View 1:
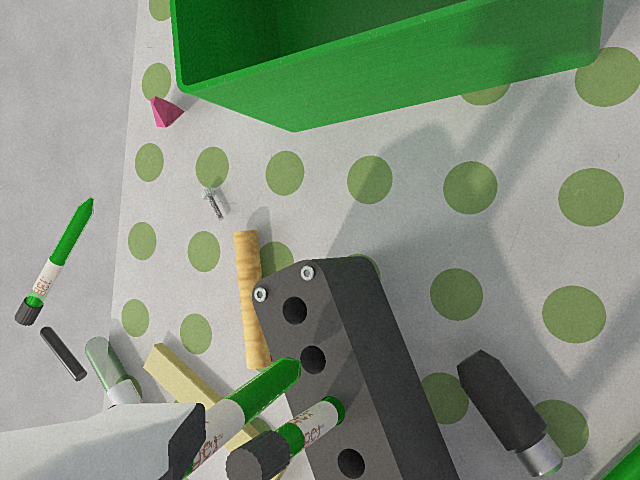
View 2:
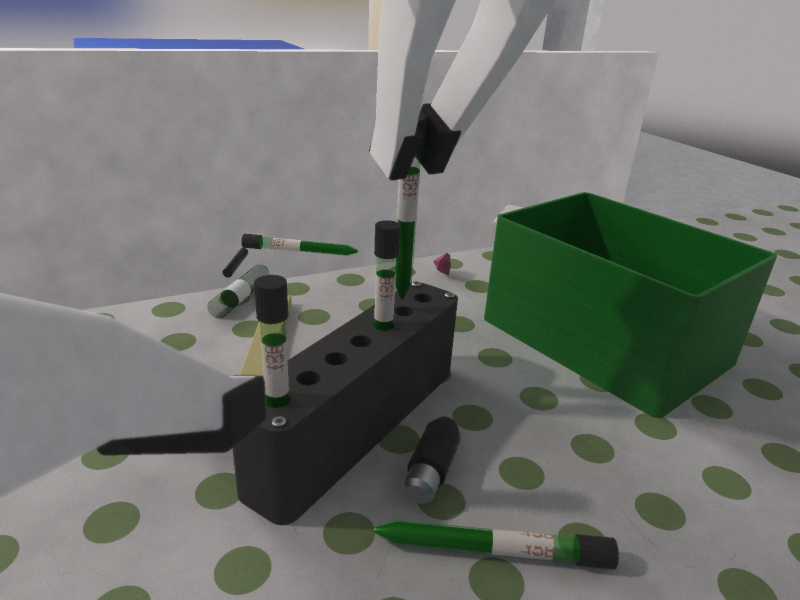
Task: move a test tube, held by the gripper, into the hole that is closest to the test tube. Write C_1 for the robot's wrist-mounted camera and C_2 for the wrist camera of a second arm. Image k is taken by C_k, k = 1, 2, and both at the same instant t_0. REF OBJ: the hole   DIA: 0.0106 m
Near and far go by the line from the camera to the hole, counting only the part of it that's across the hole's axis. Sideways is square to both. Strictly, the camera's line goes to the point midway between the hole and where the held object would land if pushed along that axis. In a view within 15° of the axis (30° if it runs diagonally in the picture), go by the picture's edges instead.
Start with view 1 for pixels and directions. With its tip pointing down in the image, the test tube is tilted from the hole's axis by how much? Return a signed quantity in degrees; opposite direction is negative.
-7

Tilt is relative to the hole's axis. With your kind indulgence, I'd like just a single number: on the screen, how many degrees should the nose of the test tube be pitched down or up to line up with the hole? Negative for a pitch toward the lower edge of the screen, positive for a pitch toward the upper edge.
-7°

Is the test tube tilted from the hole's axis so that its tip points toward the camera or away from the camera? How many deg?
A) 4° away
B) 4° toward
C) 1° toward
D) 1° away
A

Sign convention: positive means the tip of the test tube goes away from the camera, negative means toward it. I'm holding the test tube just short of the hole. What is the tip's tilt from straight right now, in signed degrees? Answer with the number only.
4

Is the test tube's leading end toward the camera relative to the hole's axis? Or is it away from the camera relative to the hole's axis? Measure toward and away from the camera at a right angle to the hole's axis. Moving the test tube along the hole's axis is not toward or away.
away

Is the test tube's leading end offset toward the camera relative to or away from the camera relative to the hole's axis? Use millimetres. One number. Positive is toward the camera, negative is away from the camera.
-2.6
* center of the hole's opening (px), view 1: [312, 359]
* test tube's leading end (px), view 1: [297, 363]
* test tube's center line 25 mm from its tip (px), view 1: [266, 386]
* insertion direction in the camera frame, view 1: [0.45, -0.01, 0.89]
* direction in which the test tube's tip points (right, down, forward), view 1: [0.34, -0.08, 0.94]
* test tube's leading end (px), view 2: [401, 298]
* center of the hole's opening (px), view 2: [404, 311]
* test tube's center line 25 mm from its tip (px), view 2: [404, 258]
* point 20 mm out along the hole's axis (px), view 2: [406, 277]
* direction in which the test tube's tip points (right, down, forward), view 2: [-0.05, 0.81, 0.59]
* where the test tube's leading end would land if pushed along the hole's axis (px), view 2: [401, 308]
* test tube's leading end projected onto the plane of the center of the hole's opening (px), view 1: [305, 359]
